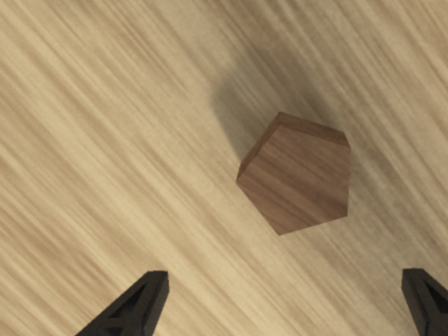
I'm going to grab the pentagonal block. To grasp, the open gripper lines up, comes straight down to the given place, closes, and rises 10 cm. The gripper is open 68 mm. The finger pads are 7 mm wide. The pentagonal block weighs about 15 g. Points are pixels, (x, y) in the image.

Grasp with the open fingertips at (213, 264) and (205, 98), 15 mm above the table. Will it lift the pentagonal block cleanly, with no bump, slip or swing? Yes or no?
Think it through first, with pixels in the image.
Way in: clear.
Between the pads: nothing. They close 7 mm to the side of it.
Answer: No
